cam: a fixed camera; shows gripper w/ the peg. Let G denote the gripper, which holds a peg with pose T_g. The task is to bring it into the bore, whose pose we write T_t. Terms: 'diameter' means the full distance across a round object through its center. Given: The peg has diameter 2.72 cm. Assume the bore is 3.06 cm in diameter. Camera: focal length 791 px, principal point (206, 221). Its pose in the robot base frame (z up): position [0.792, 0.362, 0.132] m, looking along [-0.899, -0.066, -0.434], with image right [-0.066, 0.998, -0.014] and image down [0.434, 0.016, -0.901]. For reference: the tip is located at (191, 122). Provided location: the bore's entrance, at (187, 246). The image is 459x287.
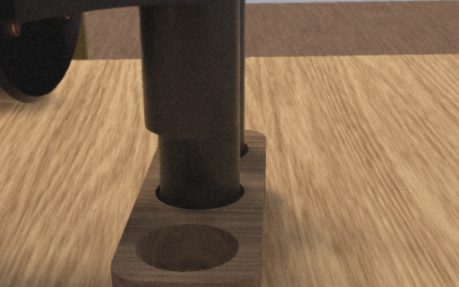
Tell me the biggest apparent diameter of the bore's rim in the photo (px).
103 px
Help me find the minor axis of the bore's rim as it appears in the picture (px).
48 px
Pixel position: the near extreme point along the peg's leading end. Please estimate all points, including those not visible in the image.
(192, 138)
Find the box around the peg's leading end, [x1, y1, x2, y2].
[144, 108, 238, 138]
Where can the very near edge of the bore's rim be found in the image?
(187, 271)
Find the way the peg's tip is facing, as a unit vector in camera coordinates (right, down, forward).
[0.01, 0.90, 0.43]
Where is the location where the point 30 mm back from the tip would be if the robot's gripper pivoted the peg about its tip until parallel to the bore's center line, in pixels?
(189, 17)
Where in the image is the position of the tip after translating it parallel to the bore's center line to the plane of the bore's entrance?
(194, 229)
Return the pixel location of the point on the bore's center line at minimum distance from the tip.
(184, 135)
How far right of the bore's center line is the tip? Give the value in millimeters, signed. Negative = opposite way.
+2.3
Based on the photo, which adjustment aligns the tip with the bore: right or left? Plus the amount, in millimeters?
left, 2.3 mm
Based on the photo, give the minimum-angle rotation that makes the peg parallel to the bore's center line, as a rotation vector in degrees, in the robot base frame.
[0, 0, 0]
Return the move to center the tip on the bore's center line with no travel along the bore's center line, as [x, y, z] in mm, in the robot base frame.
[11.0, -1.2, 0.0]
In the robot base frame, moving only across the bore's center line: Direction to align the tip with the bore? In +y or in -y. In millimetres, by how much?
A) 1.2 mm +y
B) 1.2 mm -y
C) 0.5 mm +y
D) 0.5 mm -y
B
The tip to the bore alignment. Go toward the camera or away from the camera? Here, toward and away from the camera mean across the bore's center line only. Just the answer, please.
toward
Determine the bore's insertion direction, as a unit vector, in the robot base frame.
[0.00, 0.00, -1.00]
